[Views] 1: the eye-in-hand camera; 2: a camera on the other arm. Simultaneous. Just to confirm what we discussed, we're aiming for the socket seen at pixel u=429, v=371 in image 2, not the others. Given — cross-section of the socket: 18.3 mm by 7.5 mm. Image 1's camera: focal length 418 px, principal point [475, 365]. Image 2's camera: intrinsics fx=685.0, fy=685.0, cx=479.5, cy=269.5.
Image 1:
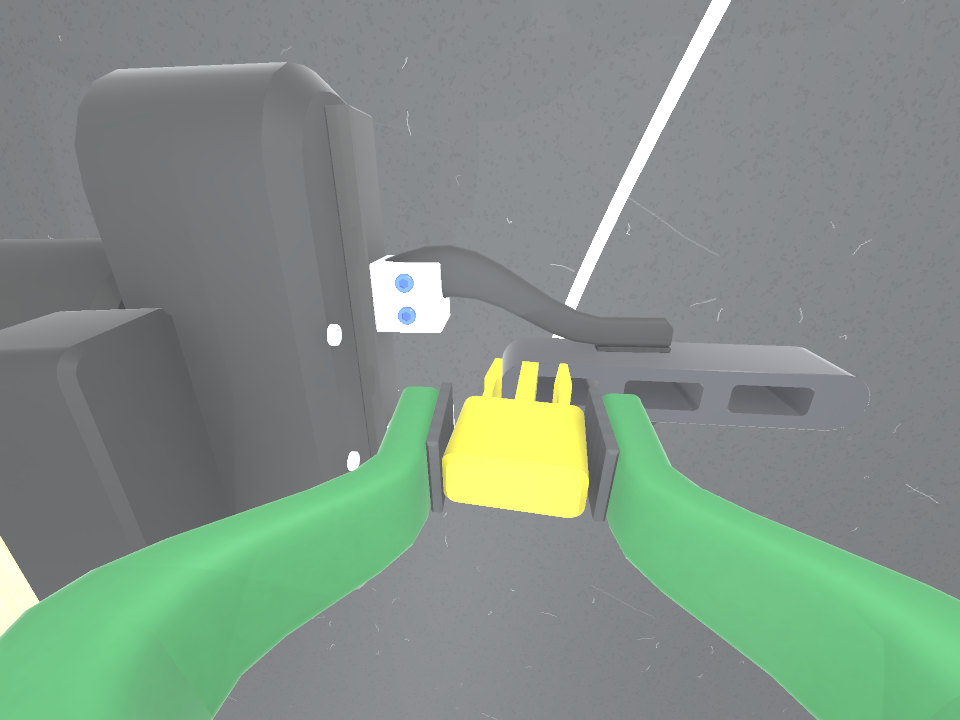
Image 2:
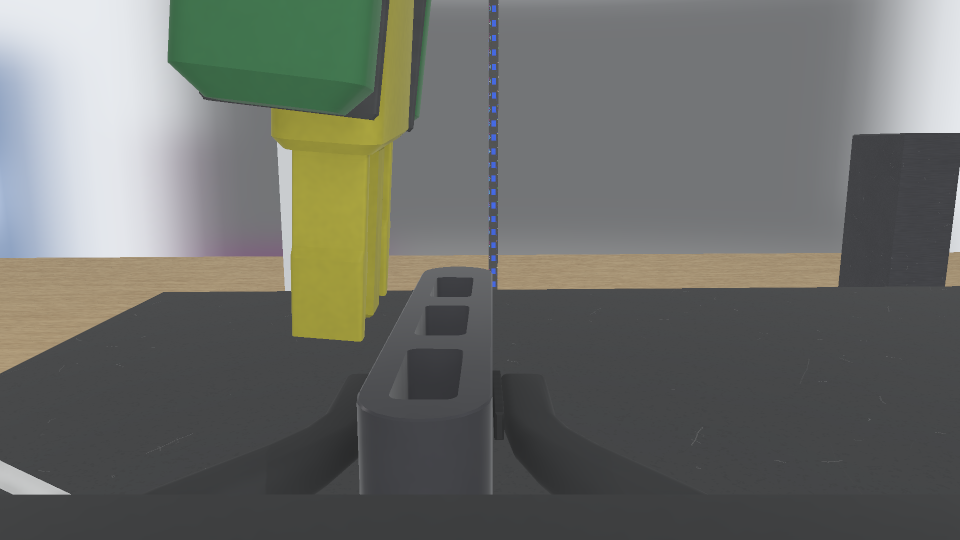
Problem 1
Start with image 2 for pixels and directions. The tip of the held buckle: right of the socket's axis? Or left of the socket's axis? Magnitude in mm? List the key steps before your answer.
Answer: Leading end at [344, 311], socket at [429, 371]
Gap along the axis ≈ 9.2 mm
Pushed straight in, it lands at [347, 394]
Its miss has a component of 82.7 px left
Scale that way ≈ 8.86 px/mm
Offset = 82.7 / 8.86 = 9.3 mm
Final answer: Left, 9.3 mm
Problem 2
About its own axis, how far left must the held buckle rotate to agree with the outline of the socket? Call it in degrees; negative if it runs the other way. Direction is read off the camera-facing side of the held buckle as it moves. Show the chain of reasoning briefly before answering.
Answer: Across its leading end, its midline runs from [312, 309] to [375, 314]
Matched to the socket, that would run from [312, 309] to [375, 313]
So it's rolled about 0°
Final answer: 0
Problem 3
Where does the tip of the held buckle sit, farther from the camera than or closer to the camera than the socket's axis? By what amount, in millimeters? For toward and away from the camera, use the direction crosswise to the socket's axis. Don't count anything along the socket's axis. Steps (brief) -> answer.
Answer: Image 2: leading end at [344, 311], socket at [429, 371]
Image 1: leading end at [529, 374], socket at [558, 391]
Let g be the gap along the axis, d the offset away from image 2's camera, and s the offset to the right in image 2
s ≈ -9.3 mm
In image 2 it looks 6.5 mm out along the axis: 0.95 g + 0.32 d + 0.02 s = 6.5
In image 1 it looks -5.4 mm across the axis (right is positive): 1.0 d - 0.1 s = -5.4
Solving: g = 9.2 mm, d = -6.3 mm
Final answer: Closer, 6.3 mm
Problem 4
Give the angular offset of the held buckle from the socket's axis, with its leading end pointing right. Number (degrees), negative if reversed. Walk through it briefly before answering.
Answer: Leading end at [344, 311]
10 mm back along its center line: [346, 219]
If it were straight, that would be at [340, 217]
The difference has a component of 6.1 px right
At about 9.9 px/mm, that's 6.1 / 9.9 = 0.6 mm
Its back end leans asin(0.6 / 10) = 3° that way, so its leading end points left
Final answer: -3
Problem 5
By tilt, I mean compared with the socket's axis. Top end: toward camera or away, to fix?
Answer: away
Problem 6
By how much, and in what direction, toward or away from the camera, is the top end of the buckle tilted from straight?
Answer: 6° toward the camera
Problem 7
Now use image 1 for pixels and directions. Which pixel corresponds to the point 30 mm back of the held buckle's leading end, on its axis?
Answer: [515, 463]
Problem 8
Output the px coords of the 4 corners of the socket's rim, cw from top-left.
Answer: [522, 375], [598, 378], [594, 406], [520, 402]
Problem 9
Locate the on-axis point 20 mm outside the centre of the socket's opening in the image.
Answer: [567, 434]
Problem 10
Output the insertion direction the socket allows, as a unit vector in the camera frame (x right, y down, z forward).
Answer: [0.10, -0.39, 0.92]
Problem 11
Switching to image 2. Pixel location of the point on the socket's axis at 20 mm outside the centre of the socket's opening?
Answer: [427, 203]
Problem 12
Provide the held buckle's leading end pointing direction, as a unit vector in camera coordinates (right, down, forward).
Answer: [-0.08, 0.96, 0.27]
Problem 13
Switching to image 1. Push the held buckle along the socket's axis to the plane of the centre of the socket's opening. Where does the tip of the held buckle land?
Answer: [529, 358]
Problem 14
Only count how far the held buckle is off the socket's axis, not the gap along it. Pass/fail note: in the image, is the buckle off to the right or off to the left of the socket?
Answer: Off to the left
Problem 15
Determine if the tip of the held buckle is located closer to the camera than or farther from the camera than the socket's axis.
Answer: Closer
